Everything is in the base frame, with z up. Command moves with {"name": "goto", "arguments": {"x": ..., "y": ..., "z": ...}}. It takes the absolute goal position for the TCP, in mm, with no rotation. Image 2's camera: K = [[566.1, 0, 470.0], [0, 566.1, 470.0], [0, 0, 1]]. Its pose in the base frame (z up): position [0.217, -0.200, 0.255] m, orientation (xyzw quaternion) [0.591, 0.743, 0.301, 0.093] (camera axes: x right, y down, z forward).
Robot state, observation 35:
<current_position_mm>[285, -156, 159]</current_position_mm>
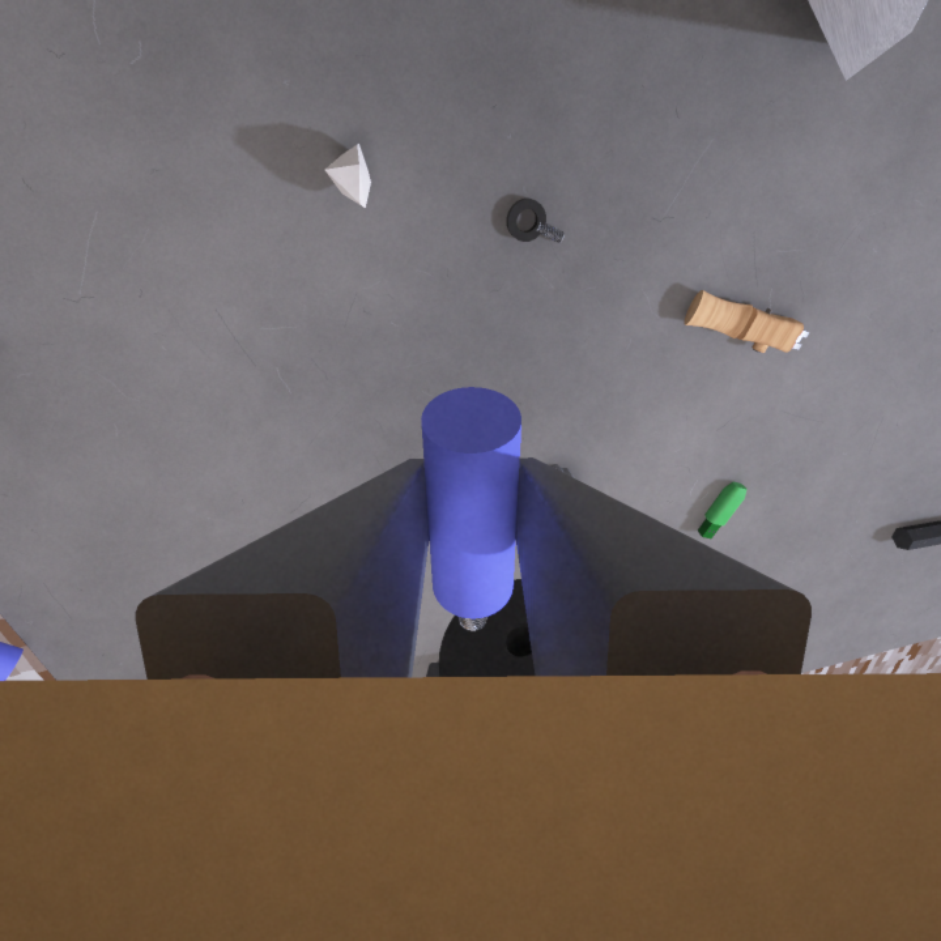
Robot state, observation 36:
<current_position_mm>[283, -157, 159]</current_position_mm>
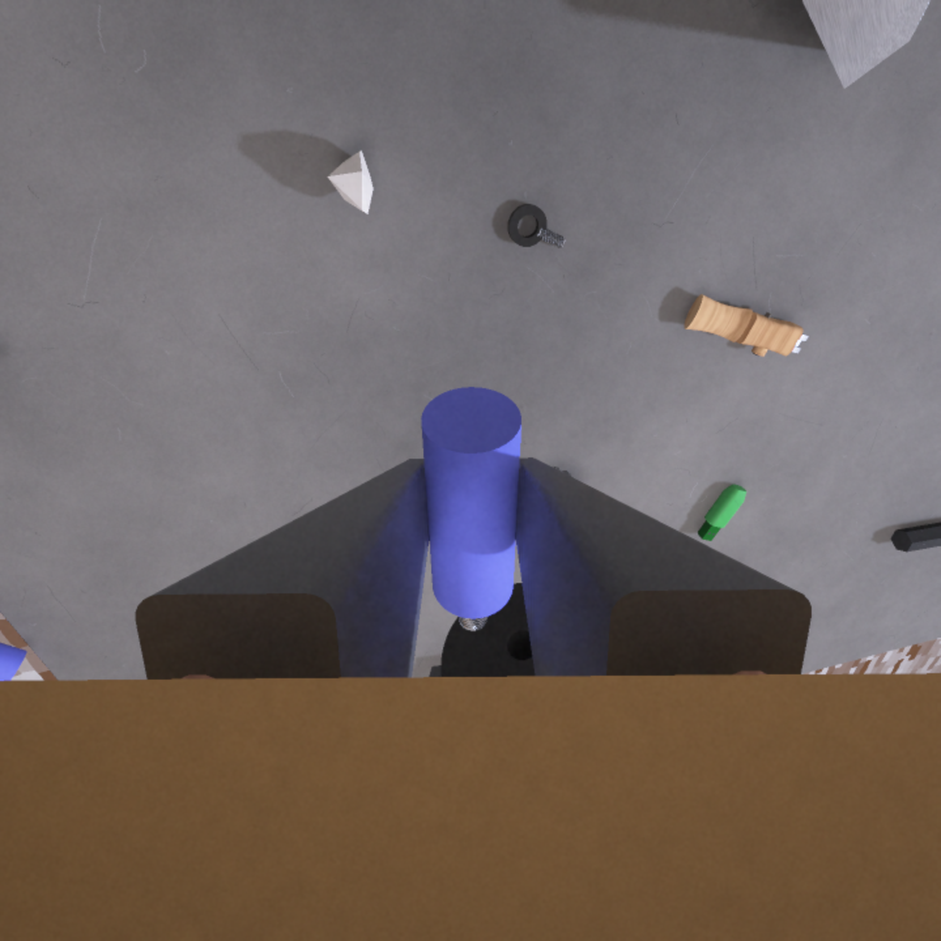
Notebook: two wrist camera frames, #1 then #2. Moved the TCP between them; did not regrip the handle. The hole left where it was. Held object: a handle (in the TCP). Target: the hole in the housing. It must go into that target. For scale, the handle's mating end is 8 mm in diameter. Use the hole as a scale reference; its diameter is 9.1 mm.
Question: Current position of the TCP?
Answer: [283, -157, 159]
